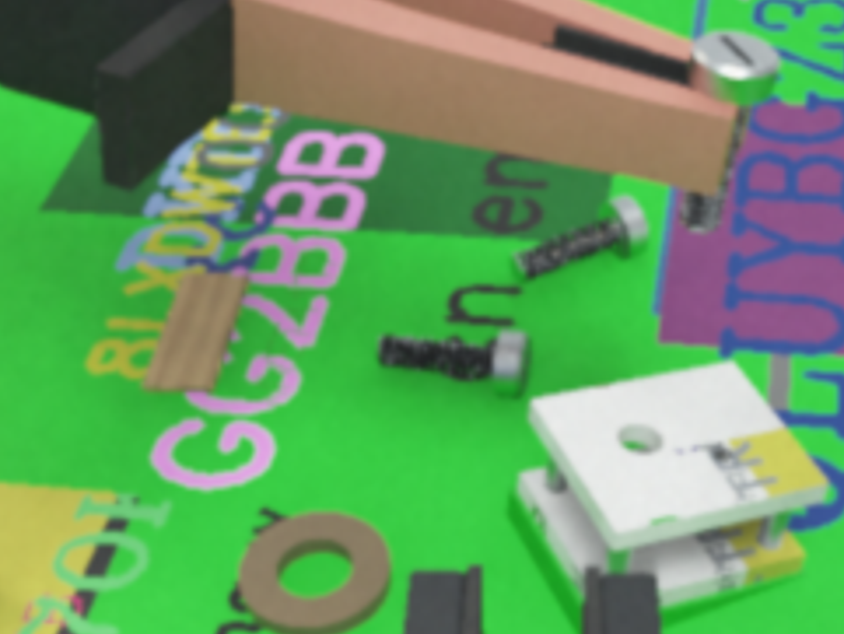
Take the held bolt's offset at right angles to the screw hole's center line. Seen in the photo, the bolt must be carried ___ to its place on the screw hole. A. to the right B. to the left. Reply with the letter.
B
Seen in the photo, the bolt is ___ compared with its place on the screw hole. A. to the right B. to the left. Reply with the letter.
A
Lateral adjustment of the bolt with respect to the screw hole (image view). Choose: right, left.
Left
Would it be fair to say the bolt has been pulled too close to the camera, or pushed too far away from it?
pushed
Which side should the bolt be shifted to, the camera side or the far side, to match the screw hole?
The camera side, 14 mm.
